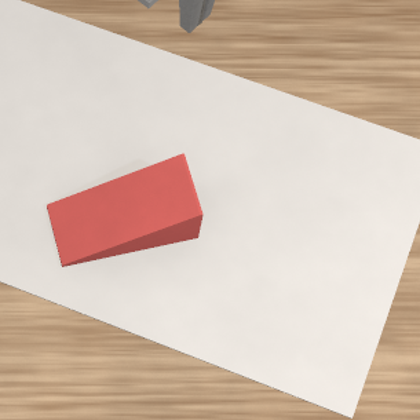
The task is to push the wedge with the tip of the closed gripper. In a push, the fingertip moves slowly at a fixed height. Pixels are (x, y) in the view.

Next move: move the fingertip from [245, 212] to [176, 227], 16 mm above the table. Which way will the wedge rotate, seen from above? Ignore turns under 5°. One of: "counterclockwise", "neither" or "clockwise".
clockwise

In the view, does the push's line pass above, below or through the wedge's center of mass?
Below it

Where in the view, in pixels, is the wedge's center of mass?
[142, 210]

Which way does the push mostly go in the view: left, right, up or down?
left
